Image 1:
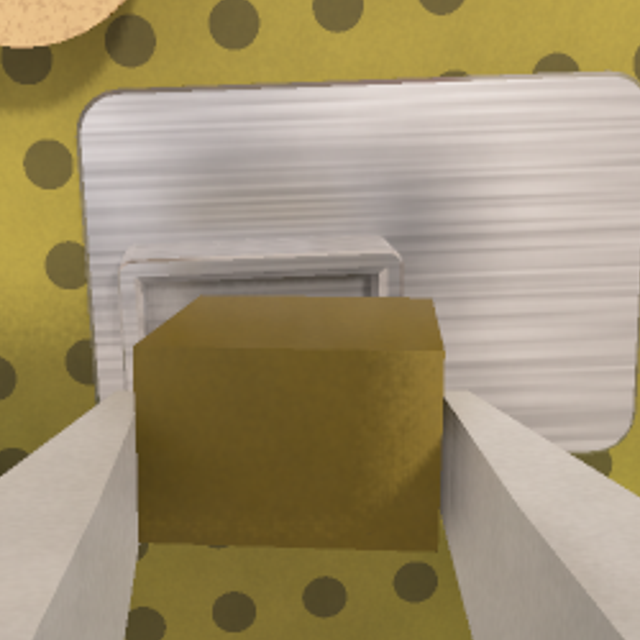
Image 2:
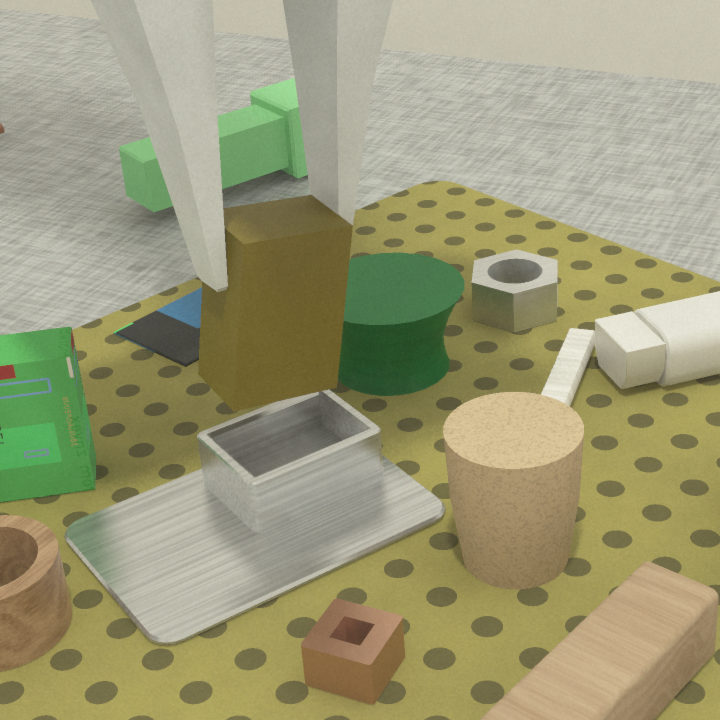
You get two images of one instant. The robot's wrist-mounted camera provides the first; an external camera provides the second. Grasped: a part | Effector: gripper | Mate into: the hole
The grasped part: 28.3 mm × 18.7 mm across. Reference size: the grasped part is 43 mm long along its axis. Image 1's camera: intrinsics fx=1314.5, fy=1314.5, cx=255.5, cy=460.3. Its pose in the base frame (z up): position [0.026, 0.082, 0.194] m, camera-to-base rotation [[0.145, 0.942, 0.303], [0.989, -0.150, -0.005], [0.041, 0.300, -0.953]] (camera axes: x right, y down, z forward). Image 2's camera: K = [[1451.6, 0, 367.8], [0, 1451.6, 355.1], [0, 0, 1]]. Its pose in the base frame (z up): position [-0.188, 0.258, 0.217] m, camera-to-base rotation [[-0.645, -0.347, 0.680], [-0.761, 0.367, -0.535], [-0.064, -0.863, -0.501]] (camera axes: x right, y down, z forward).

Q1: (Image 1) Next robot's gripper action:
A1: Swing the part's rear end 8 degrees to the right and 4 degrees toward the bottom of the picture, pivoting on its tip. Shift the part 5.4 mm to the left and 2.8 mm toward the bottom of the picture. Then guide it straight in.
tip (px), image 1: (314, 372)
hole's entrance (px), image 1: (264, 361)
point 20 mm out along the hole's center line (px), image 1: (271, 398)
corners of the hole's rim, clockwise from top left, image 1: (141, 284), (380, 274), (381, 435), (151, 445)
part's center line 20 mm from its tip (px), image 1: (303, 402)
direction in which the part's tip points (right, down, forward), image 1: [0.10, -0.23, 0.97]
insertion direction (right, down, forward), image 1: [-0.04, -0.30, 0.95]
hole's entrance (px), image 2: (288, 431)
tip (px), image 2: (267, 380)
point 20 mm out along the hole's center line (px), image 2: (280, 363)
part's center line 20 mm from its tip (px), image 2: (272, 308)
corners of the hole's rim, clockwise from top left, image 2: (210, 434), (318, 391), (365, 428), (255, 474)
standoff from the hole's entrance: 18.3 mm
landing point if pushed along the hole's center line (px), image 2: (274, 443)
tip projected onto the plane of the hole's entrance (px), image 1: (303, 340)
